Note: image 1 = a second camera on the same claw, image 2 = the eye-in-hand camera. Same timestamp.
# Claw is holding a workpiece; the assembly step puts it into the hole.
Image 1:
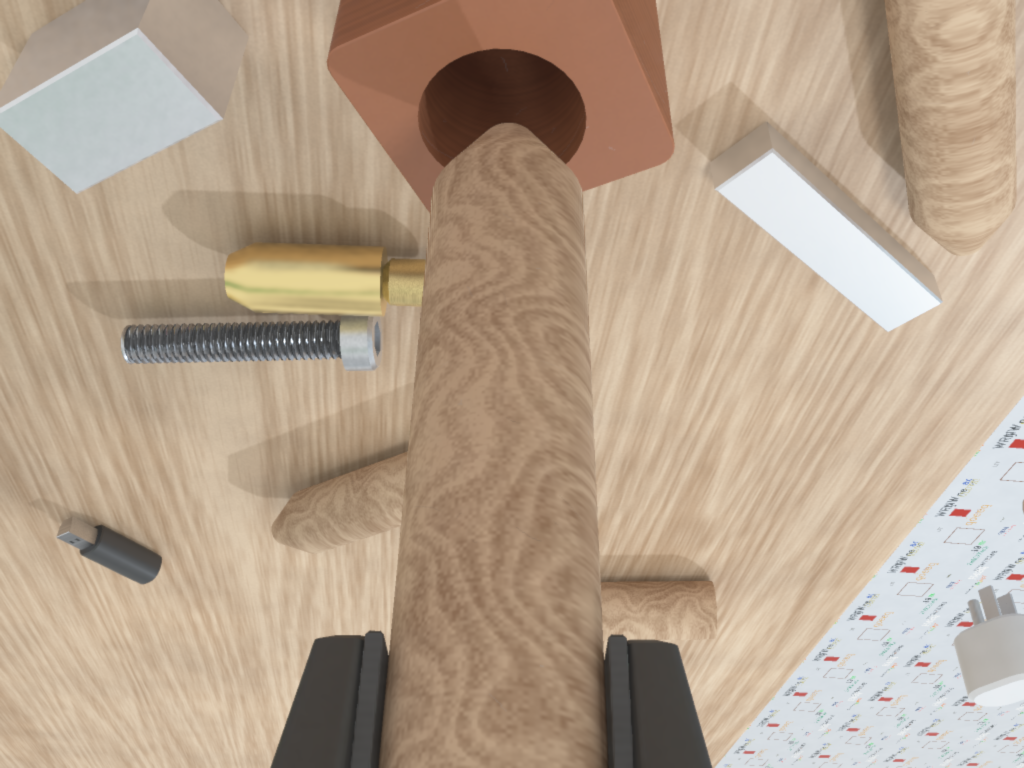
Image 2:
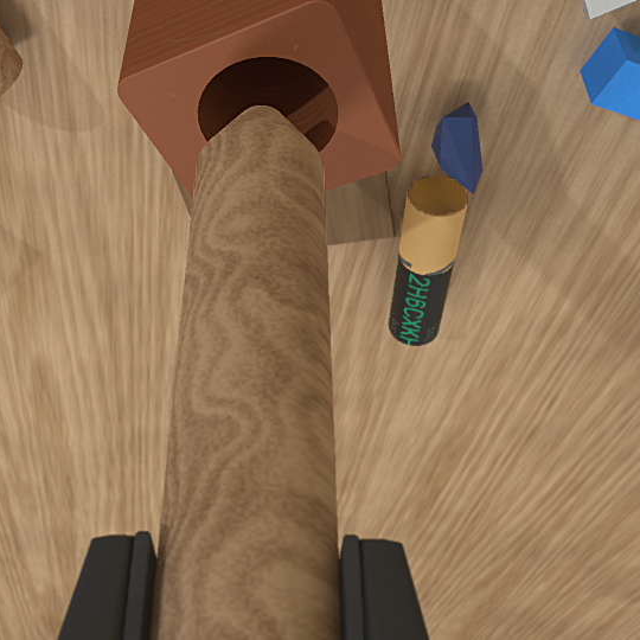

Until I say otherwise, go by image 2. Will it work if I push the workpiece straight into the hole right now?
Yes. It's lined up and straight, so slide it straight in.
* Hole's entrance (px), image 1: (502, 122)
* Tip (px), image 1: (508, 145)
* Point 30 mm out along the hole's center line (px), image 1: (497, 247)
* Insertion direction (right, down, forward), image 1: [0.02, -0.79, 0.62]
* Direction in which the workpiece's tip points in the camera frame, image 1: [0.01, -0.79, 0.62]
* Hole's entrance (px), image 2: (267, 117)
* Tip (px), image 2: (261, 124)
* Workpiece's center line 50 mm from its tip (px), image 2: (255, 322)
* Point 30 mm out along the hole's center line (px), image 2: (265, 223)
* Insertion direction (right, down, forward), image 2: [0.02, -0.79, 0.62]
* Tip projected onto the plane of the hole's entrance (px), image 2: (261, 110)
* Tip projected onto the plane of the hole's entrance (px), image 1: (509, 129)
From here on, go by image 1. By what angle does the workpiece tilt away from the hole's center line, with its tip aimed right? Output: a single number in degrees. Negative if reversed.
0
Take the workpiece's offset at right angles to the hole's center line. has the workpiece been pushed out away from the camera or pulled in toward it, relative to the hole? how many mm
pushed out away from the camera, 1.5 mm
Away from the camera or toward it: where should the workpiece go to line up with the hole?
Toward it
